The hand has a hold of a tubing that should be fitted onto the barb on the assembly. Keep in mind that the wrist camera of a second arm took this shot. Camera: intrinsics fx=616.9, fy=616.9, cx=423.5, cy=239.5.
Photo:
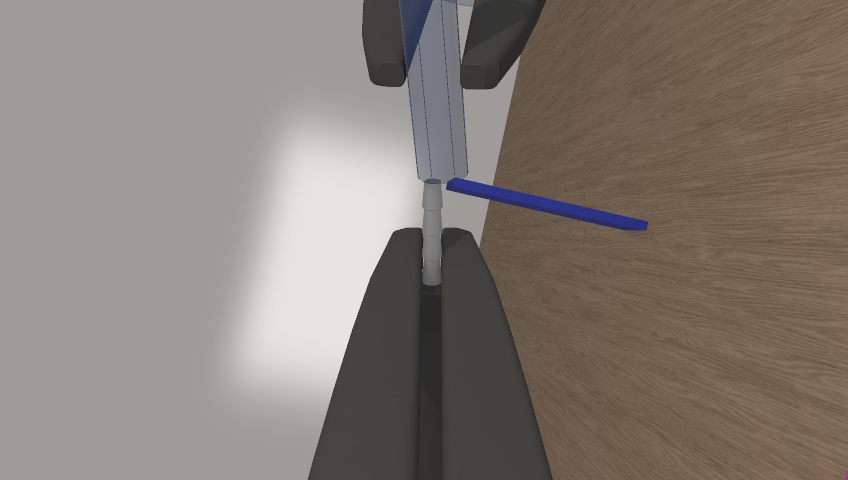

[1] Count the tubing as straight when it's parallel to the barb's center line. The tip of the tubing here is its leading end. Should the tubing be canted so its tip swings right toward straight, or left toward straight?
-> Left
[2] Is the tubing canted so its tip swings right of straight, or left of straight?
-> Right
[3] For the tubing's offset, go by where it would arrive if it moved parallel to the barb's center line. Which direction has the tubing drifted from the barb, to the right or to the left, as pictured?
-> It has drifted to the right.
